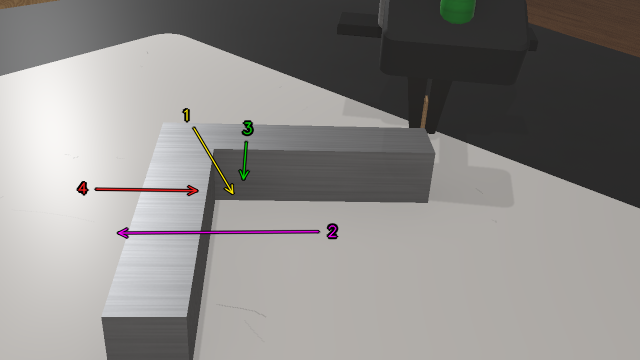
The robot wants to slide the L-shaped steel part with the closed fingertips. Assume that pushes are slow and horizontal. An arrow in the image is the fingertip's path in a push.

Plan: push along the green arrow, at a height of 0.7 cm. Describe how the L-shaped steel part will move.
It slides along with almost no turn.
